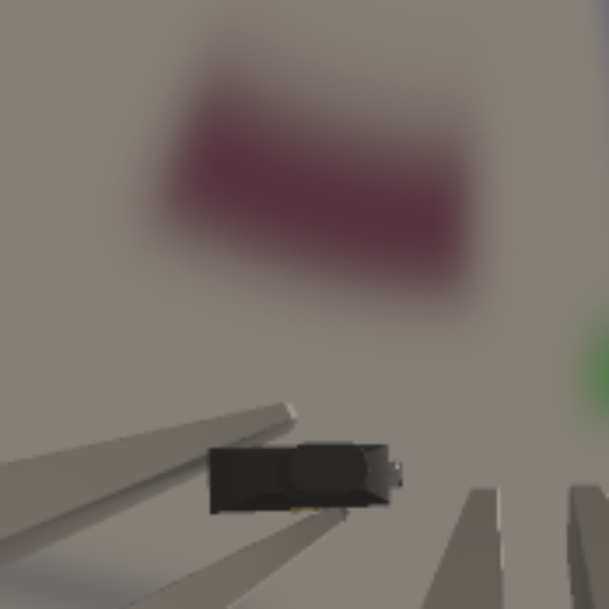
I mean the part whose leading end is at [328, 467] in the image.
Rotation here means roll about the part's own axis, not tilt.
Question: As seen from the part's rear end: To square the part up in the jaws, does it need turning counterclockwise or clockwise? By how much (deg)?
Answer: Clockwise, 24°
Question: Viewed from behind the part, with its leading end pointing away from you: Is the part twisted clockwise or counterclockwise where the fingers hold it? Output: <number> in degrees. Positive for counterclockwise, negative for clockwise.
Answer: 24
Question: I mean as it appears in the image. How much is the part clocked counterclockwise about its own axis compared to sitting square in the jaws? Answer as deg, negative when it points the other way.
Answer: -24
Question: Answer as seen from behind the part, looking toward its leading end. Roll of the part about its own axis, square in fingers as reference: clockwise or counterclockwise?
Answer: Counterclockwise
